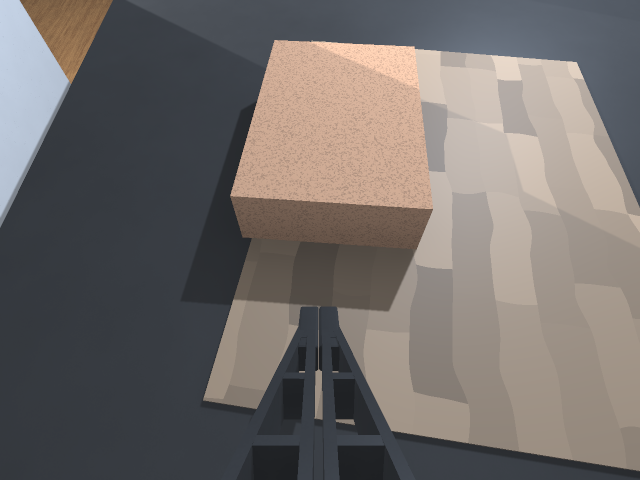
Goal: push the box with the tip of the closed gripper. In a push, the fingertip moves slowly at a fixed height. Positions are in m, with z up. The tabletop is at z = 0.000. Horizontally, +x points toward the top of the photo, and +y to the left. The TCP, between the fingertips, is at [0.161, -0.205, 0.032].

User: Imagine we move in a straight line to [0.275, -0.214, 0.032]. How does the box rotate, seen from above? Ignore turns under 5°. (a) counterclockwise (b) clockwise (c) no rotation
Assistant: c
